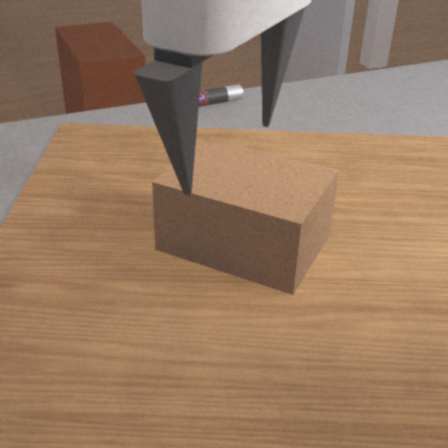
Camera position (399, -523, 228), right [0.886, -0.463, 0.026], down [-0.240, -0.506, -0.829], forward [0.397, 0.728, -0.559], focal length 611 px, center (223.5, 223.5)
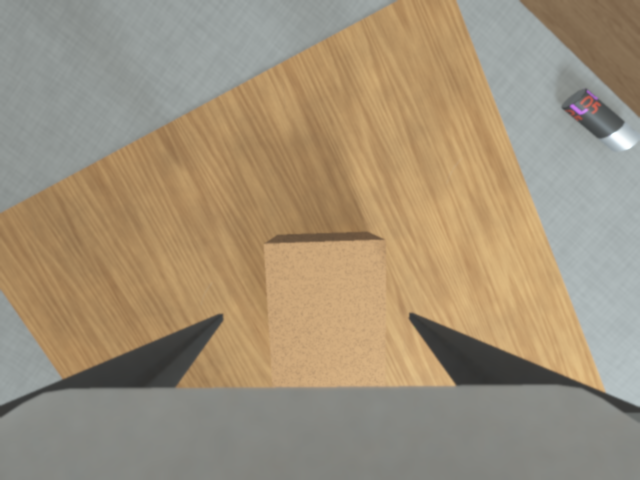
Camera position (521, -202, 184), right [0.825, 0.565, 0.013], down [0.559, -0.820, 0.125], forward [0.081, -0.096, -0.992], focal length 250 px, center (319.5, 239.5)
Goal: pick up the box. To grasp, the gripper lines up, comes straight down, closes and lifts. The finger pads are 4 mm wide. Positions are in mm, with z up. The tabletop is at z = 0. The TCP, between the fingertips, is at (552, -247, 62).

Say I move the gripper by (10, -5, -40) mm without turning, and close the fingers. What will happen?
It's held firmly, and lifts cleanly.

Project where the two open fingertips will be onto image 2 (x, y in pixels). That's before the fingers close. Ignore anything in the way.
(254, 305) and (395, 304)

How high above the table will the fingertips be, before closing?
22 mm
